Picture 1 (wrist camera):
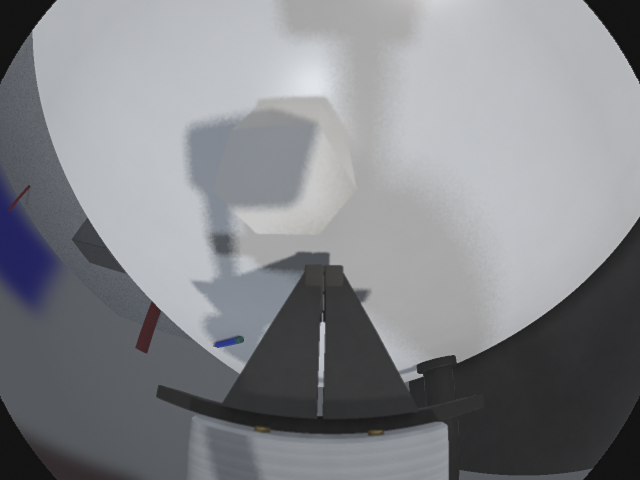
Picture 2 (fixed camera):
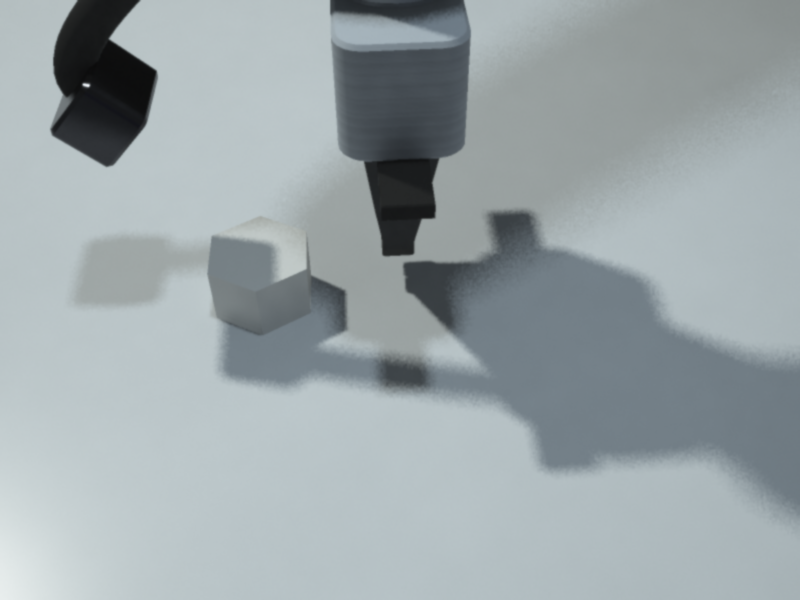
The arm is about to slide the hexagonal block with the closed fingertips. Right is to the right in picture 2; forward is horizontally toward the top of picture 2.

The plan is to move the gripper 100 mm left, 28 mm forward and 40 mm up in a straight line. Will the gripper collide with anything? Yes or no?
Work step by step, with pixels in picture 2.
Path of the gripper's tip: [397, 241] to [143, 119]
Height above the table: 14 mm to 55 mm
Nothing is in the way.
Answer: No
